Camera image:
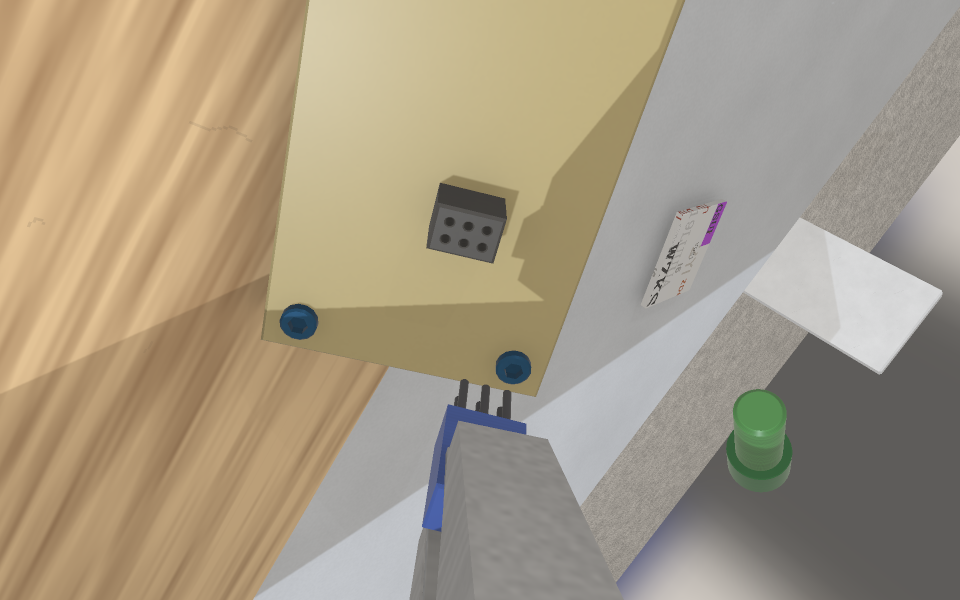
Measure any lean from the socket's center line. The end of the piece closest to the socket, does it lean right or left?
It leans right.

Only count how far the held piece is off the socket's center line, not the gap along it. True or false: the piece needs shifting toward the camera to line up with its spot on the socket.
True

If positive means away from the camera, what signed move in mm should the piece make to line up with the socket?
-10 mm

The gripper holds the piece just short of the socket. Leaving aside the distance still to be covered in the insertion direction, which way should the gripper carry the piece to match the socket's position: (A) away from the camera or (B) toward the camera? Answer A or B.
B

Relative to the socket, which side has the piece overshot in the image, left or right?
Right
